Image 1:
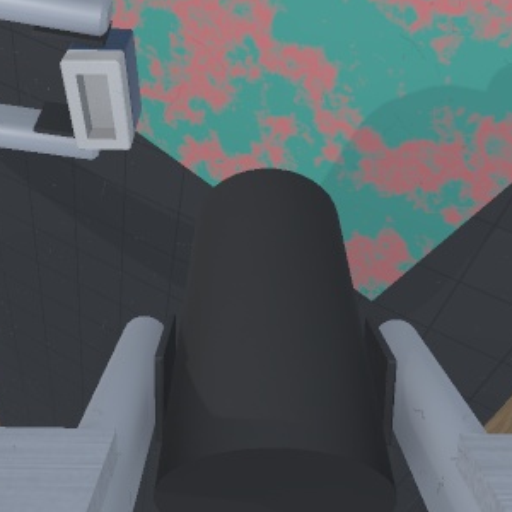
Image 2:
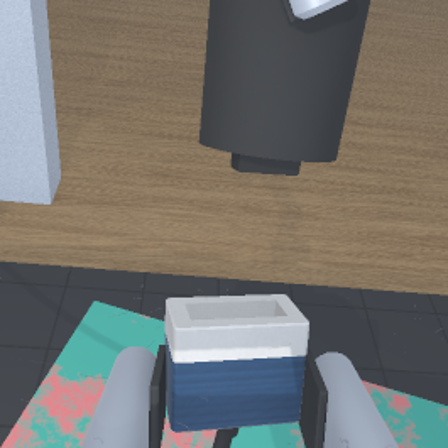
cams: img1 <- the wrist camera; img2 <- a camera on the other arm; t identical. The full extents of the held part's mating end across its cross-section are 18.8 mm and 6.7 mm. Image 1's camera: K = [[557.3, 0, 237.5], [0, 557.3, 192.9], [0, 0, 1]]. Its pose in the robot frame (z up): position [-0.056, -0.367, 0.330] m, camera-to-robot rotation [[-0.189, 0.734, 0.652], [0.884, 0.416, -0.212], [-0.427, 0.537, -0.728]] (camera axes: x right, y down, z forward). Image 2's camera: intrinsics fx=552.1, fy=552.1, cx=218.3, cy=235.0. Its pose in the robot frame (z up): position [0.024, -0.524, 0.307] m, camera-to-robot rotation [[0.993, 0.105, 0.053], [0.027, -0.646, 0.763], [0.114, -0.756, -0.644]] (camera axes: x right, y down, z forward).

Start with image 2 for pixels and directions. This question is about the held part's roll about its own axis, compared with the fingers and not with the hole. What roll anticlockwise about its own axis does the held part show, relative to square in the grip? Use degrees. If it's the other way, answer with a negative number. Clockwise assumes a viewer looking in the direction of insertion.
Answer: 6
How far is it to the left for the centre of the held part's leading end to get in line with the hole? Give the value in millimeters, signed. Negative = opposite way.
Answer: 4.7
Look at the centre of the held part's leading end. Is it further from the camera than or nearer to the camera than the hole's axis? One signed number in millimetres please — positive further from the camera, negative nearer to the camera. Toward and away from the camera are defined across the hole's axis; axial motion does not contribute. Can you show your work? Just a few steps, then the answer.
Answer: Image 2: leading end at (264, 172), hole at (235, 309)
Image 1: leading end at (266, 210), hole at (96, 108)
Let g be the gap along the axis, d the offset away from image 2's camera, and s the offset to the right in image 2
s ≈ 4.7 mm
In image 2 it looks 39.8 mm out along the axis: 0.92 g + 0.4 d - 0.01 s = 39.8
In image 1 it looks 50.8 mm across the axis (right is positive): 0.98 d + 0.2 s = 50.8
Solving: g = 21.2 mm, d = 50.9 mm
So: 50.9
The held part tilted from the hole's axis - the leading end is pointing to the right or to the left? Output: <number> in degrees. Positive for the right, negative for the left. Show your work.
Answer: Leading end at (264, 172)
30 mm back along its center line: (280, 63)
If it were straight, that would be at (272, 63)
The difference has a component of 7.7 px to the right
At about 3.67 px/mm, that's 7.7 / 3.67 = 2.1 mm
Its back end leans asin(2.1 / 30) = 4° that way, so its leading end points to the left
So: -4
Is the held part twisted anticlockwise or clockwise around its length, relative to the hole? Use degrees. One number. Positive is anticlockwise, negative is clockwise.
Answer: 6
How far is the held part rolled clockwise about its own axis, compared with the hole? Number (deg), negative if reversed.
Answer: -6
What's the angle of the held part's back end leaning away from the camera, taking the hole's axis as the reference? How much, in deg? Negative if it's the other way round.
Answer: 1
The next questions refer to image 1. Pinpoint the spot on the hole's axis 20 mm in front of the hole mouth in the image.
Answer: (79, 147)
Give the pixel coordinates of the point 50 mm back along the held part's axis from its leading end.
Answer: (271, 381)
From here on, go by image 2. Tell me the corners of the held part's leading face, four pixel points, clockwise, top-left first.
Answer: (231, 167), (287, 172), (297, 176), (239, 172)
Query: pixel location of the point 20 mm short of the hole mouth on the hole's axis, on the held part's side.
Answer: (241, 217)
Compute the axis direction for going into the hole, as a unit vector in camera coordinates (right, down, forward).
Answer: [-0.05, 0.96, 0.27]
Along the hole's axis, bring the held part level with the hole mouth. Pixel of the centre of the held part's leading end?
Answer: (259, 242)
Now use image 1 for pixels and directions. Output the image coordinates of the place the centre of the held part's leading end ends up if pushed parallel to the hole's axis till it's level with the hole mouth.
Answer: (264, 165)
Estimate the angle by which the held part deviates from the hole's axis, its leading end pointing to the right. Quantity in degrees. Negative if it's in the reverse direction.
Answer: 0
